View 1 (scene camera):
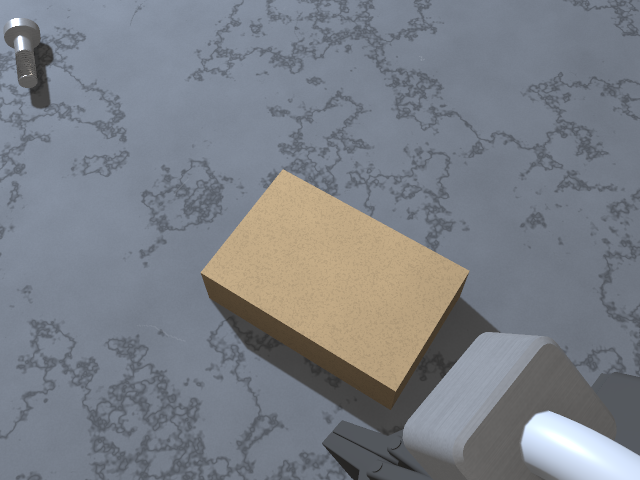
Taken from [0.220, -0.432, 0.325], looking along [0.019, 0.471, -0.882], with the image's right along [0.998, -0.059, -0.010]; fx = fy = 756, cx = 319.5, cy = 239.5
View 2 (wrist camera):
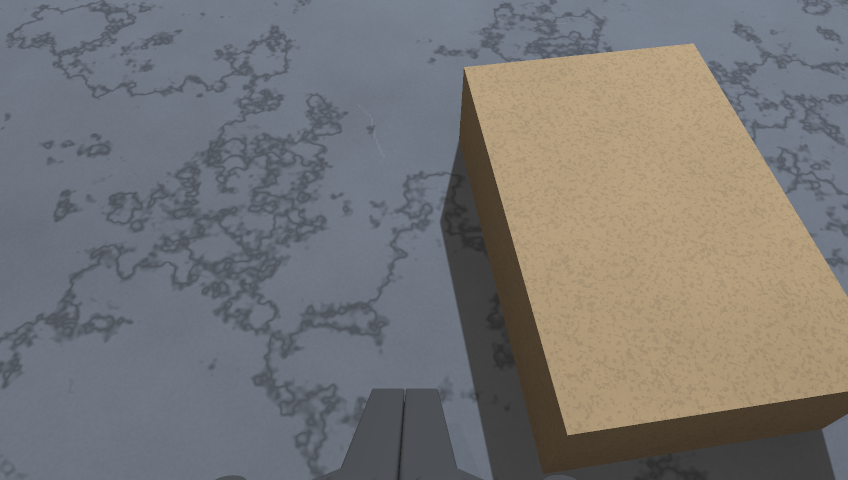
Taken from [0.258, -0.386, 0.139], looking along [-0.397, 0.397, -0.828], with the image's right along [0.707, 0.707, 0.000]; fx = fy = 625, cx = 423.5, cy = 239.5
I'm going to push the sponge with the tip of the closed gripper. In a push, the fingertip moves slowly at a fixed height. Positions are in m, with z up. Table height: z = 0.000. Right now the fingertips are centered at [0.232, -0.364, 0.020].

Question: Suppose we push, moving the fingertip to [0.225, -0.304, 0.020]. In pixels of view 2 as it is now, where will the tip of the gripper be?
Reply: [572, 234]

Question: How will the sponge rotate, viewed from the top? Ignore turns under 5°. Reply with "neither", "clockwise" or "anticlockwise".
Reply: neither

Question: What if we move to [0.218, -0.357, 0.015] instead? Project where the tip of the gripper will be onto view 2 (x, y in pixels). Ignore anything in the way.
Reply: [386, 379]

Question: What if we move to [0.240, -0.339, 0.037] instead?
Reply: [540, 348]
